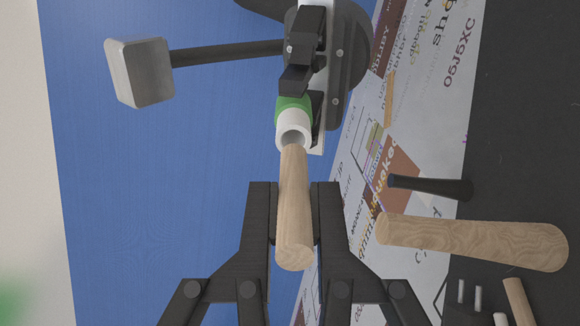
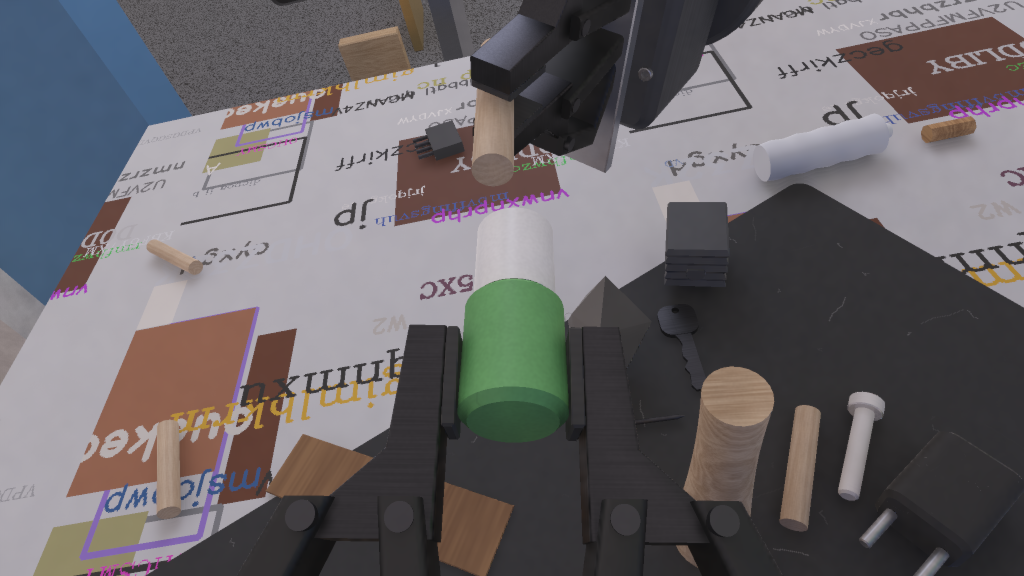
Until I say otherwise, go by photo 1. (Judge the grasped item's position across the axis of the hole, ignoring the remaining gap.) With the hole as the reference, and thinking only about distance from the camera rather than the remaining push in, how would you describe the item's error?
Closer to the camera than the target
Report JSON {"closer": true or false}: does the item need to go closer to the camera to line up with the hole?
{"closer": false}
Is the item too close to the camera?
Yes.
